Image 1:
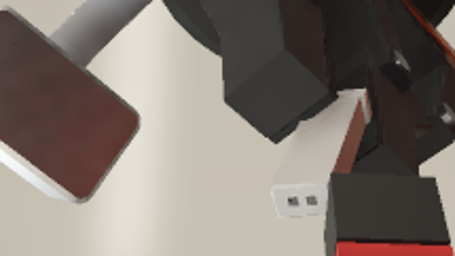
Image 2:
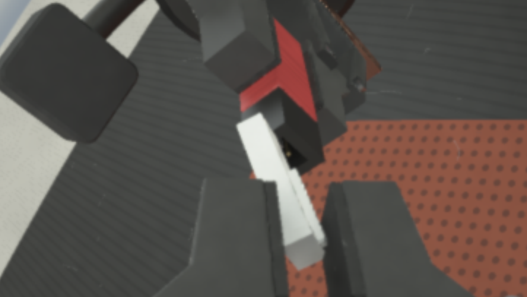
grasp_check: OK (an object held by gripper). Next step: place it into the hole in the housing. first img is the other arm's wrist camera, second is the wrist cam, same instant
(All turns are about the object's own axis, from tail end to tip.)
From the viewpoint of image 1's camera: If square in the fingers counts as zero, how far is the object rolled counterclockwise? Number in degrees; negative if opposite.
-27.9
